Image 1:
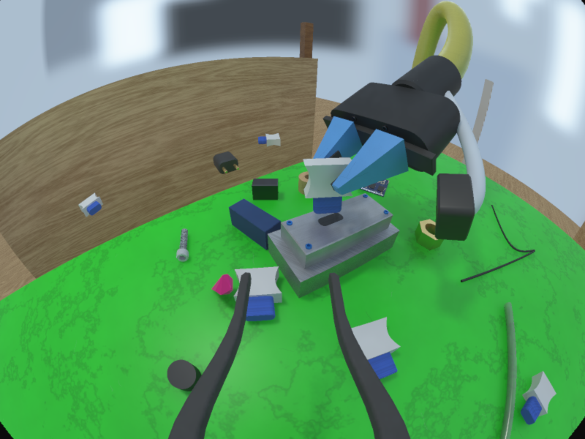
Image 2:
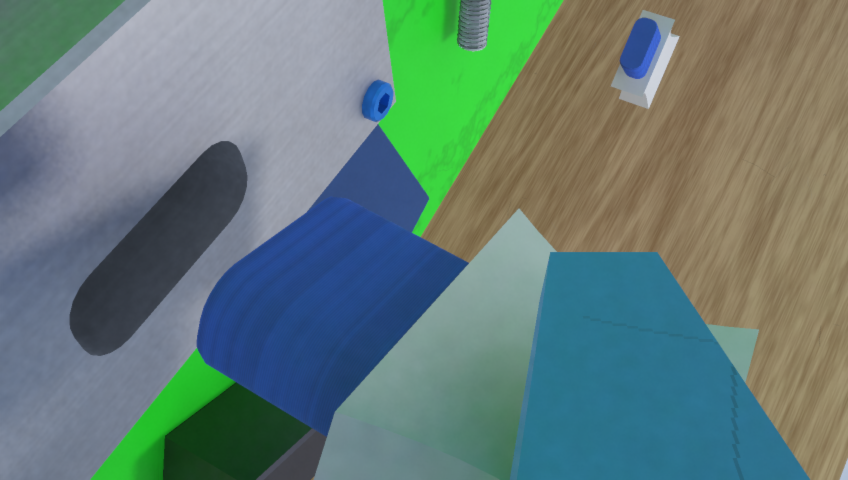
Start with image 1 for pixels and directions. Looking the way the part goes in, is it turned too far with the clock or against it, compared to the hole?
With it
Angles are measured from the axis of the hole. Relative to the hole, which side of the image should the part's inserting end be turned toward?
Left
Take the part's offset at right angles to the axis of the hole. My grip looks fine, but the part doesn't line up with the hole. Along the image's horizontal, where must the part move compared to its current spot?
To the right of it.
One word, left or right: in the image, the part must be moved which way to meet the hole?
right
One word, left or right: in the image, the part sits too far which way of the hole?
left
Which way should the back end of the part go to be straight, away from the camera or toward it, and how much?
Toward the camera, 6 degrees.
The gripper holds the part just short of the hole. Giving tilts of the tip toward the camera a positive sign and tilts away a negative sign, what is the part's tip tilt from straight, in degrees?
+6°
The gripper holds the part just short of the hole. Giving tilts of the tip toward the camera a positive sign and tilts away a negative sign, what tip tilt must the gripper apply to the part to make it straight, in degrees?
-6°
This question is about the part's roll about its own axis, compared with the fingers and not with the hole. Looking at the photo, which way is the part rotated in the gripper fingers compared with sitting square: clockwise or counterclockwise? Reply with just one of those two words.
clockwise
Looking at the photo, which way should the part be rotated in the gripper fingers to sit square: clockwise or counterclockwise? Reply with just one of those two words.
counterclockwise
